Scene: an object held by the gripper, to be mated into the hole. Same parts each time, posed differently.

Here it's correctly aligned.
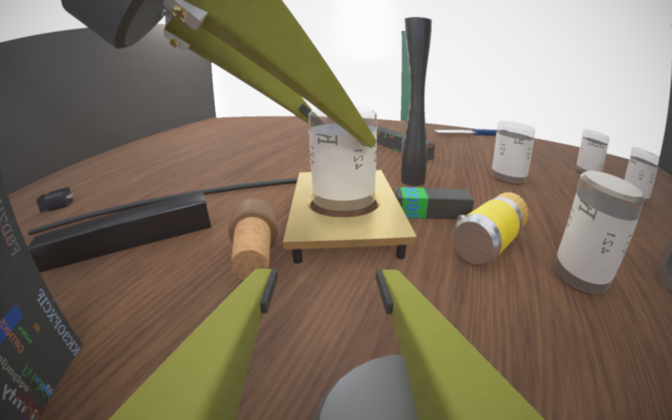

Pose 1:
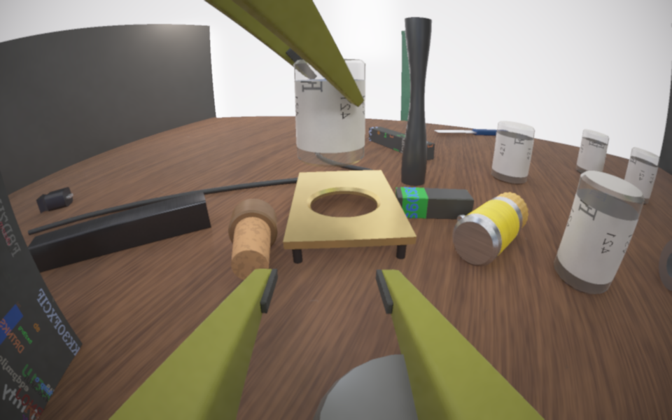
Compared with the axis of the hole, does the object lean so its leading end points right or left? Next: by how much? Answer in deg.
left, 1 degree
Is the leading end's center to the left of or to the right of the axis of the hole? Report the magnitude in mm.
left, 7.2 mm

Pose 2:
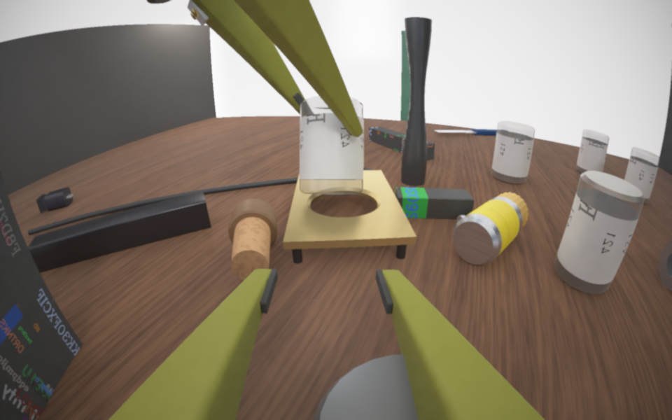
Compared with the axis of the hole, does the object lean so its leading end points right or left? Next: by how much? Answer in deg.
left, 2 degrees
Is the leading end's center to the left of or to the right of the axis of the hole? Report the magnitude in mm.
left, 7.5 mm
